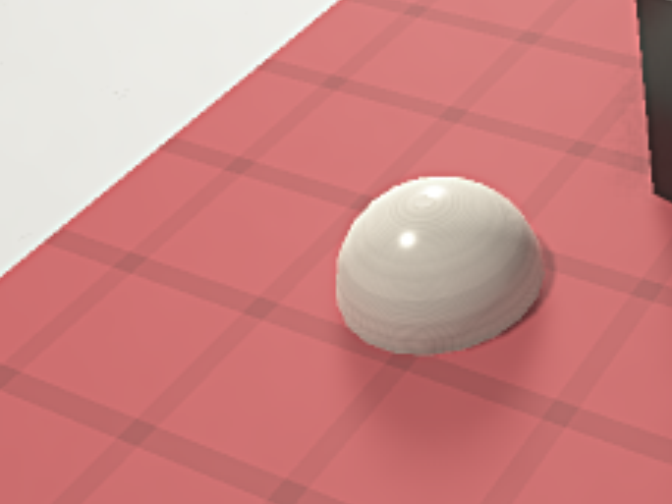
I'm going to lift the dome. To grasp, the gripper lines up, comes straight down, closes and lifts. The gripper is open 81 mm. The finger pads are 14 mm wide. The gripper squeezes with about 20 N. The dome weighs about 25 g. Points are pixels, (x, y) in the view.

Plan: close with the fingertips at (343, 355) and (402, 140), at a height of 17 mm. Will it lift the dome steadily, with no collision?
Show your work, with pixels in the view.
Way in: clear.
The fingers overlap it by 9 mm from their tips.
They meet a corner or a slope.
That's too steep for friction to hold.
Answer: No.
